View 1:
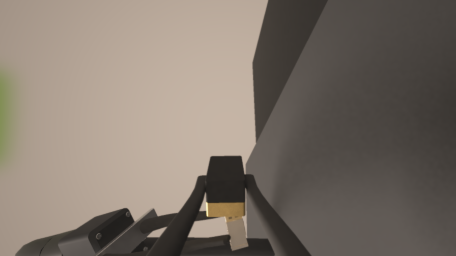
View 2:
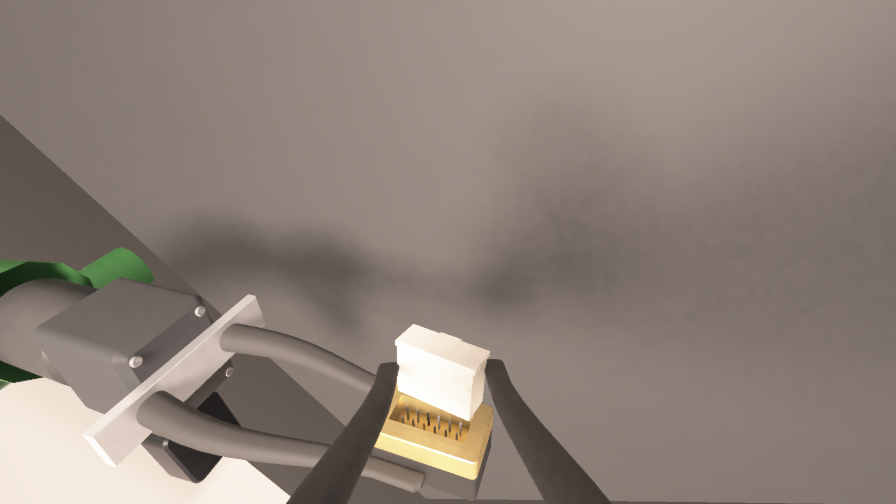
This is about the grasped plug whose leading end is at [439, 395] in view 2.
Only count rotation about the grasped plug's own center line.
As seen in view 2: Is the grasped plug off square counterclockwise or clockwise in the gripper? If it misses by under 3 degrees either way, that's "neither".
Clockwise
